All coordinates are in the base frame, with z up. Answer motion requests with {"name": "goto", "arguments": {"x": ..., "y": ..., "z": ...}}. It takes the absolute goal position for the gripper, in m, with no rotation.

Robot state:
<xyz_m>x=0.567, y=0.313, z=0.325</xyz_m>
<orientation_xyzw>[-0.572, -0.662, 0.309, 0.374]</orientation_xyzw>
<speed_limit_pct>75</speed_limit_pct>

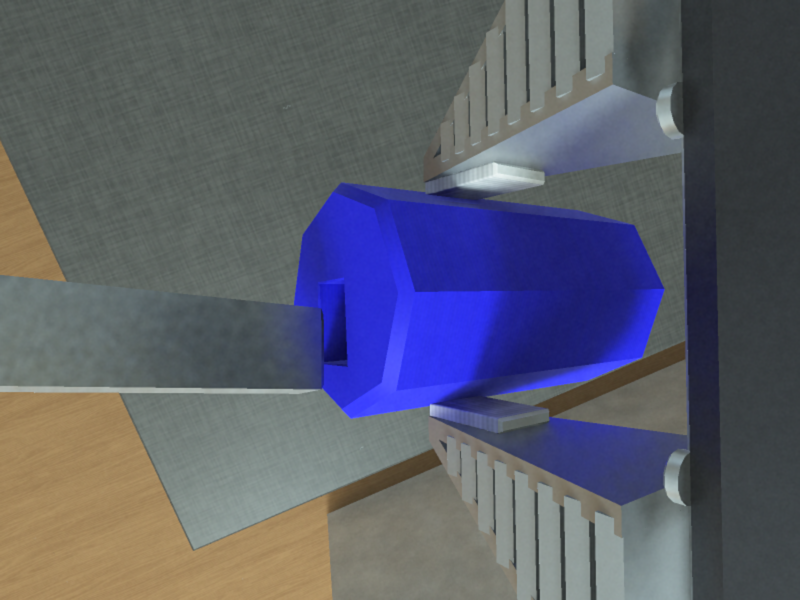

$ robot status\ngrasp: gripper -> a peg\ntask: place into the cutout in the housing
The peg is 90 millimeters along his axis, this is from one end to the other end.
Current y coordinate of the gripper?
0.313
